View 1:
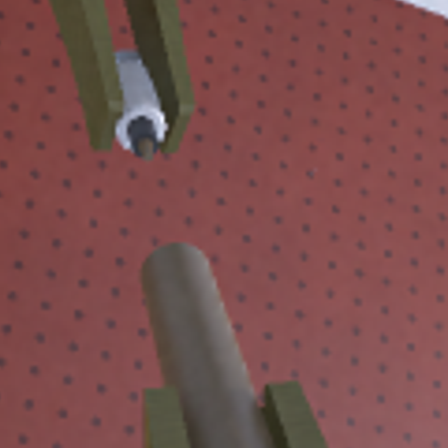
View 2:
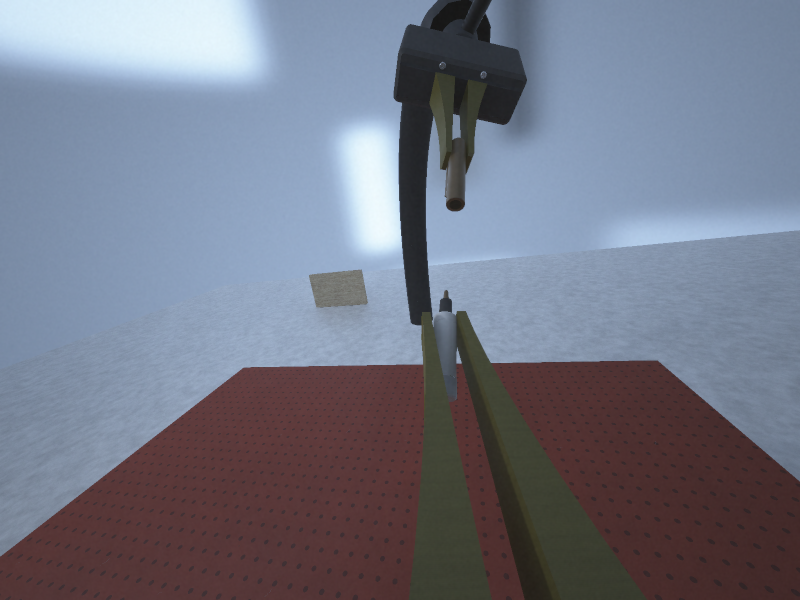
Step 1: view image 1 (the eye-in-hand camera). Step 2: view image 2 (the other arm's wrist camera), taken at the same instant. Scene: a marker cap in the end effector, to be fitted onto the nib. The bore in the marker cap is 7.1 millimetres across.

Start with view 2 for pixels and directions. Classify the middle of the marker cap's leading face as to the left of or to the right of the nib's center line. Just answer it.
Right
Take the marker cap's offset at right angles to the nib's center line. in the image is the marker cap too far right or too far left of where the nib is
too far right
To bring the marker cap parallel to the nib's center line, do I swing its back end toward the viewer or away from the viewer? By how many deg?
Away, 3°
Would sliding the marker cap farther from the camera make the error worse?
No
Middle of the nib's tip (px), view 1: (148, 157)
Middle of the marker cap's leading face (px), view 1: (174, 274)
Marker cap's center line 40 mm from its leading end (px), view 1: (216, 415)
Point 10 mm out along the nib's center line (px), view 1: (154, 177)
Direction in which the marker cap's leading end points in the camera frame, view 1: [-0.02, -0.49, 0.87]
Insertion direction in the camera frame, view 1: [-0.02, -0.54, 0.84]
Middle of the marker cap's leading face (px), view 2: (455, 204)
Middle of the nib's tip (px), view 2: (446, 291)
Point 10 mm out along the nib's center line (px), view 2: (446, 275)
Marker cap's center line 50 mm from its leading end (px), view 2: (457, 152)
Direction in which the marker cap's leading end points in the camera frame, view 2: [-0.12, 0.86, -0.50]
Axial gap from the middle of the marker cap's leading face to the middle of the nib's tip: 58.3 mm
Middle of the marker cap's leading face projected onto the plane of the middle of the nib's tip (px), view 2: (454, 285)
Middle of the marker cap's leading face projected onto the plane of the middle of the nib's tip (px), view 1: (137, 131)
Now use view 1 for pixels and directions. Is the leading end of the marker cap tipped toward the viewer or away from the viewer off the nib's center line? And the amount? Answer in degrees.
Away, 3°
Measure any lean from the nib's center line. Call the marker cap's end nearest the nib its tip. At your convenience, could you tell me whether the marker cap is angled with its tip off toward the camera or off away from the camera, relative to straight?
Away
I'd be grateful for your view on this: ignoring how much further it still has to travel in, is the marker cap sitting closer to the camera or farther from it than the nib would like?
closer
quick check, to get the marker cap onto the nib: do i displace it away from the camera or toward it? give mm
away from the camera, 6.2 mm
